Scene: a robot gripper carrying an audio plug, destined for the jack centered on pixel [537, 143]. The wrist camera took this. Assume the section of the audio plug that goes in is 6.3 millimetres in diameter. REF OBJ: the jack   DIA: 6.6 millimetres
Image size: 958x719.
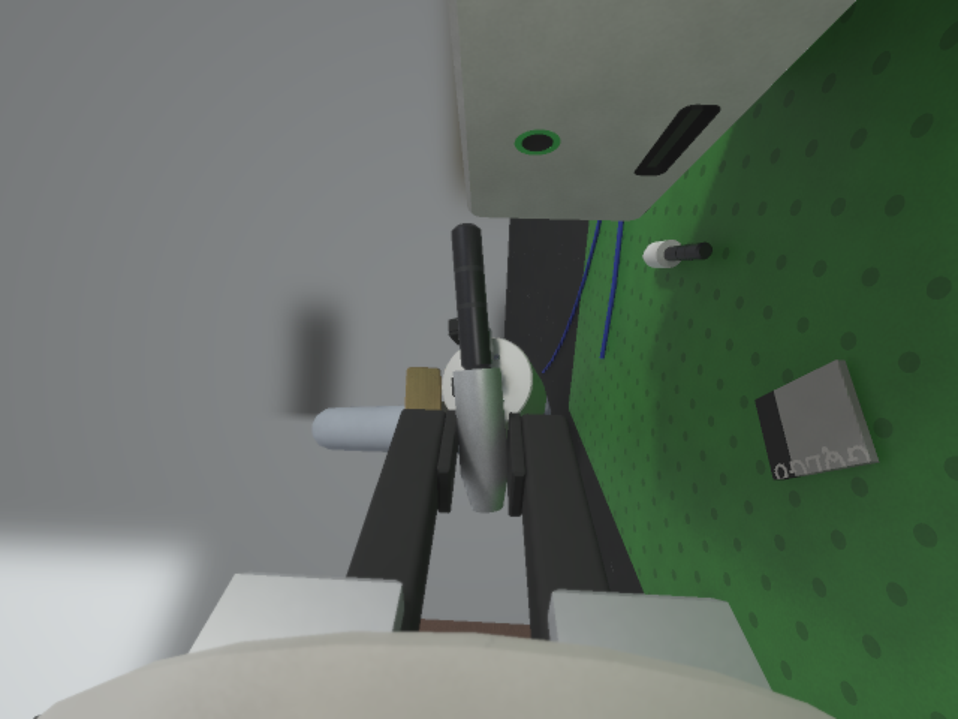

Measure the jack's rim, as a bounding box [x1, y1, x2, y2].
[521, 133, 553, 151]

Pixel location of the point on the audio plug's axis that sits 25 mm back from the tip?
(474, 345)

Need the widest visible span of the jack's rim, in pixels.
32

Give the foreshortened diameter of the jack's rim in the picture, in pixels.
18

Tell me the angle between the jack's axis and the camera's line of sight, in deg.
60.4

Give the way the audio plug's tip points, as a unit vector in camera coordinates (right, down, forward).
[-0.08, -1.00, 0.04]

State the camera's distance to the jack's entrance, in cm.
9.8 cm

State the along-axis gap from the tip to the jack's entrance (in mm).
18

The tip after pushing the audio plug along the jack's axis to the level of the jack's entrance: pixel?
(468, 143)

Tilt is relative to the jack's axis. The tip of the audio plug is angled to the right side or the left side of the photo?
It is angled to the left side.

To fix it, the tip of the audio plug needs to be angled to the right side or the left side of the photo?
It needs to be angled to the right side.

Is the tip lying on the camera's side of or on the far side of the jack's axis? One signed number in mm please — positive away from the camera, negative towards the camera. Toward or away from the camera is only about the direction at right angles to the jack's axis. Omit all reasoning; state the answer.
0

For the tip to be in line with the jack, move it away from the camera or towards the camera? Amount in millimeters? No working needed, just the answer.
0 mm

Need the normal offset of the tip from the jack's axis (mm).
14
